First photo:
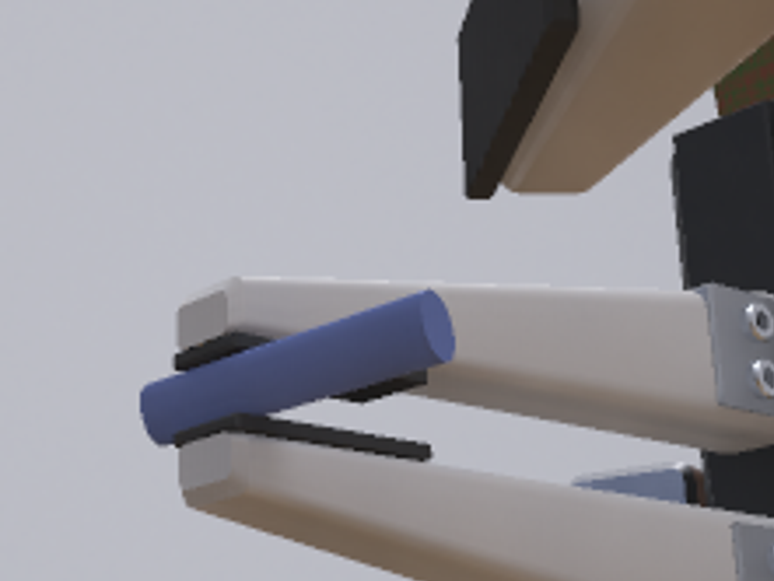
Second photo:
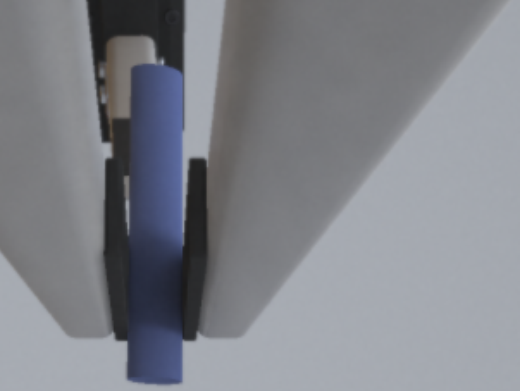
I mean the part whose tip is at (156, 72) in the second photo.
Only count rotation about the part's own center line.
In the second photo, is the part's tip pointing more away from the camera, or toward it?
away
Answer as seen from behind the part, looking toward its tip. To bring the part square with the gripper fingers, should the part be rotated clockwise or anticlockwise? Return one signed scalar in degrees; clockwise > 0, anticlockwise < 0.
-17
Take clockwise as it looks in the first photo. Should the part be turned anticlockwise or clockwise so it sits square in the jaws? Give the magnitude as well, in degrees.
clockwise, 17°
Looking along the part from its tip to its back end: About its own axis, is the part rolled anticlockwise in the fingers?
yes
